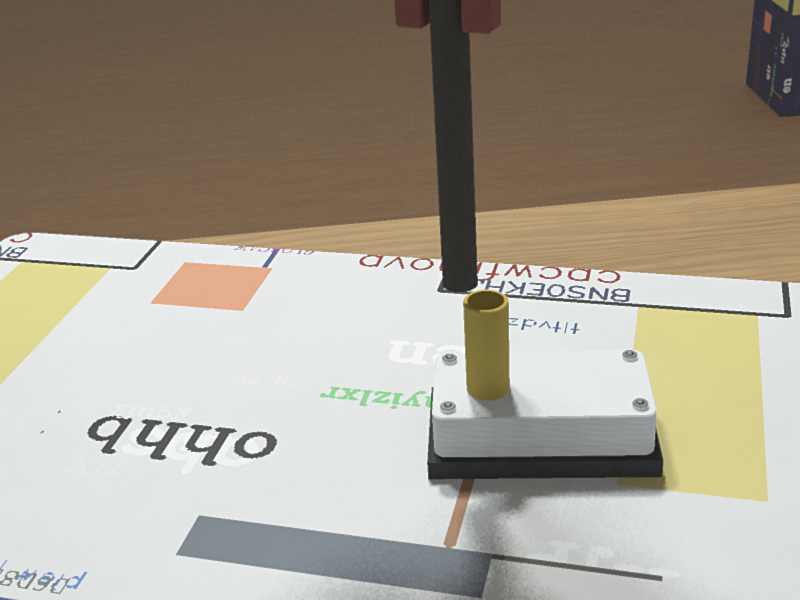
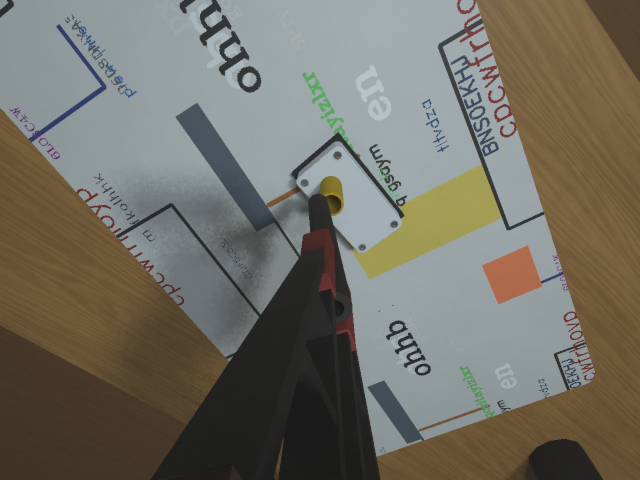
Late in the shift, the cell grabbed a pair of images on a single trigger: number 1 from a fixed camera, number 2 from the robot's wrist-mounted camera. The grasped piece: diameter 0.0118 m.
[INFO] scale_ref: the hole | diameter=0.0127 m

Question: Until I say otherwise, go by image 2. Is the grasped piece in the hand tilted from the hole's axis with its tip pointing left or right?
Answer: left

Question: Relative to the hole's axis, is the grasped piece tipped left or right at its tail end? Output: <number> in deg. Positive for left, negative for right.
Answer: -4

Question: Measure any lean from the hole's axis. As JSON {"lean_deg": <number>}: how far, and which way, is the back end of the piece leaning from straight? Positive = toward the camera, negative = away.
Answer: {"lean_deg": 4}

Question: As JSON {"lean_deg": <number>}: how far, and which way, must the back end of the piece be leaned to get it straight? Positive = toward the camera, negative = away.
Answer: {"lean_deg": -4}

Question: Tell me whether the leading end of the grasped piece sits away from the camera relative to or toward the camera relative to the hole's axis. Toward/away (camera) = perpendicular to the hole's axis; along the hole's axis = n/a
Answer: toward

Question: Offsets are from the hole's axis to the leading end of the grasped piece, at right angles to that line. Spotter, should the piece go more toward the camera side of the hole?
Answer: No

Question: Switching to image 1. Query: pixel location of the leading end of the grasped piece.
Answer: (460, 284)

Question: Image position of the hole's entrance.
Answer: (485, 300)

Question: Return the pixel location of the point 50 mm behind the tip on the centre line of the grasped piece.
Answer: (454, 140)

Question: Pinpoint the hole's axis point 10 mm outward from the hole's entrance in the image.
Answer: (485, 274)

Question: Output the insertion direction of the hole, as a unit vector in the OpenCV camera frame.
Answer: [0.06, 0.86, 0.51]

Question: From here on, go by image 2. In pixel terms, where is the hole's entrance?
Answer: (331, 204)

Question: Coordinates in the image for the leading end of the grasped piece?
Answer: (318, 203)

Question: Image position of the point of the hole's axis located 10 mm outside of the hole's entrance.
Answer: (331, 210)

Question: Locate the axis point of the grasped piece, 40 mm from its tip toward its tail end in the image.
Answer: (321, 226)

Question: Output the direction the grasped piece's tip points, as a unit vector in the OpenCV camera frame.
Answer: [-0.07, -0.40, 0.92]

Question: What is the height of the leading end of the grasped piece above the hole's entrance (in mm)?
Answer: 9 mm

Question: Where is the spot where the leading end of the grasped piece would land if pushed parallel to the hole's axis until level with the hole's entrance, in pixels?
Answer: (318, 198)

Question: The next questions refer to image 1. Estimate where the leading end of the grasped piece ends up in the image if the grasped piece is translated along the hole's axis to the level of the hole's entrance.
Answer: (461, 306)

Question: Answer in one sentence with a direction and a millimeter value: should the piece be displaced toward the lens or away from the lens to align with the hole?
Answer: It should be displaced 3 mm away from the lens.

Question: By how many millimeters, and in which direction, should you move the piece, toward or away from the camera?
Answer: 3 mm away from the camera
